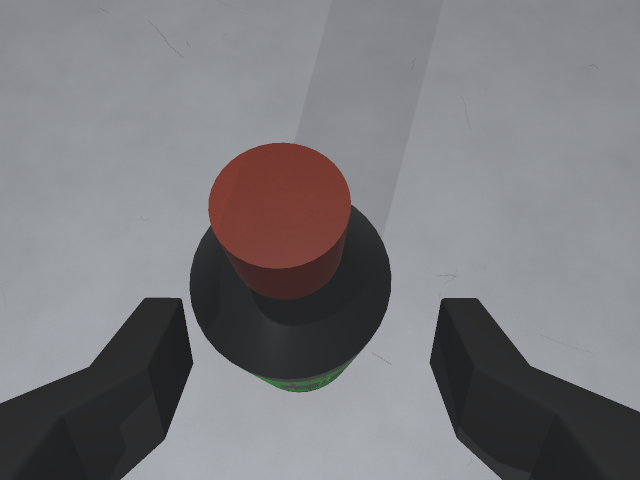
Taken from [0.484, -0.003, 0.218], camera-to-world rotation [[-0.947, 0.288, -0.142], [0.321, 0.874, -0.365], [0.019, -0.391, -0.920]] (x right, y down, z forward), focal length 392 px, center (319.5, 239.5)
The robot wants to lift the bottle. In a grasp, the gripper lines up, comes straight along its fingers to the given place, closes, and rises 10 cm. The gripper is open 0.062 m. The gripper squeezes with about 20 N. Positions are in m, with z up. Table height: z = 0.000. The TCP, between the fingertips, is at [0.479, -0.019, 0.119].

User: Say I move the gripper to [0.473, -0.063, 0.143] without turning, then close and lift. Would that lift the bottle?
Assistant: Yes

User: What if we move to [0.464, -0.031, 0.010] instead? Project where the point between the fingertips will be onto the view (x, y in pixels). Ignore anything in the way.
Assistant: [332, 337]

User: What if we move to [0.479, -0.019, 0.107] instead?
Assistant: [312, 340]

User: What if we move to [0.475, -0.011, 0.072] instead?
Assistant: [329, 374]

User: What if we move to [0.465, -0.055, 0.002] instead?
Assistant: [314, 299]

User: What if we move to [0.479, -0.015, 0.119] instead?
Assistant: [316, 346]
